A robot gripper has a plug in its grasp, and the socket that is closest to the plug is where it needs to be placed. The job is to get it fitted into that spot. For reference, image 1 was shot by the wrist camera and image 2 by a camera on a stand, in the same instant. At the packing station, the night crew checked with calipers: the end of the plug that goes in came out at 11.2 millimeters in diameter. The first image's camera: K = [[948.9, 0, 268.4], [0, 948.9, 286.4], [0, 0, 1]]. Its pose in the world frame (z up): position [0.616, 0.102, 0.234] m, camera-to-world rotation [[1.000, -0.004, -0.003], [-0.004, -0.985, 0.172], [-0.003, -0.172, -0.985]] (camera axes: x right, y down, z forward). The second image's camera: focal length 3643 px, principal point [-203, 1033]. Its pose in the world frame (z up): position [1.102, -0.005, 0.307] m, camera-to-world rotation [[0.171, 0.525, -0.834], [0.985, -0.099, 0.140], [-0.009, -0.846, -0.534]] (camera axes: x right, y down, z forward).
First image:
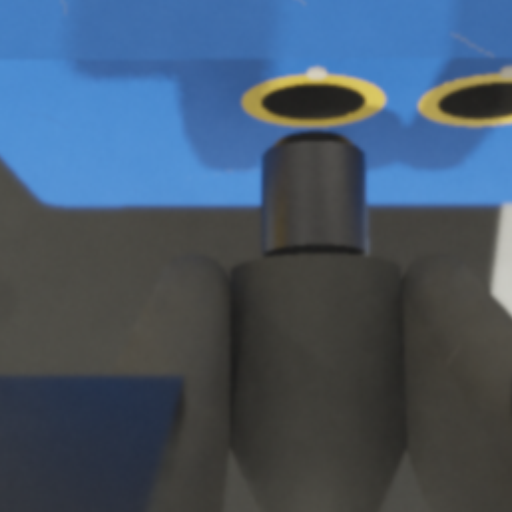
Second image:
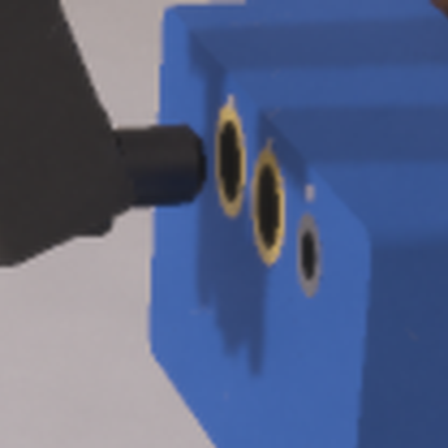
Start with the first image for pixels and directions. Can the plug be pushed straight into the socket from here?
Yes. It's lined up and straight, so push it straight in.
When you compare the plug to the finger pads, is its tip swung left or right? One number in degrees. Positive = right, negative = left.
0
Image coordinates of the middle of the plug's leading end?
[313, 142]
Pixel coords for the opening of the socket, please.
[313, 102]
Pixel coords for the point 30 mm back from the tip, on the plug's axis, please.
[317, 425]
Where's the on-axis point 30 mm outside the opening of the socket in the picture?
[316, 381]
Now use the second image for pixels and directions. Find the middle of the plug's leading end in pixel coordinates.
[198, 163]
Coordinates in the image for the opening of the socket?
[230, 161]
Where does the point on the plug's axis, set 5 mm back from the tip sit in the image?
[164, 165]
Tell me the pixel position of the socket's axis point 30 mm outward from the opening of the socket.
[21, 175]
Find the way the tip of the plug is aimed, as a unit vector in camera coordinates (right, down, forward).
[0.98, -0.10, 0.14]
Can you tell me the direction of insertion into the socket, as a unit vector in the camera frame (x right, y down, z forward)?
[0.99, -0.10, 0.14]
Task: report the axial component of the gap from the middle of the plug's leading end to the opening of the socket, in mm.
5 mm
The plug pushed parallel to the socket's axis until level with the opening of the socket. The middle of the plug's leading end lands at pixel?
[230, 161]
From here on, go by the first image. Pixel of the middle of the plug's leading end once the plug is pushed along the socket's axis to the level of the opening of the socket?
[312, 102]
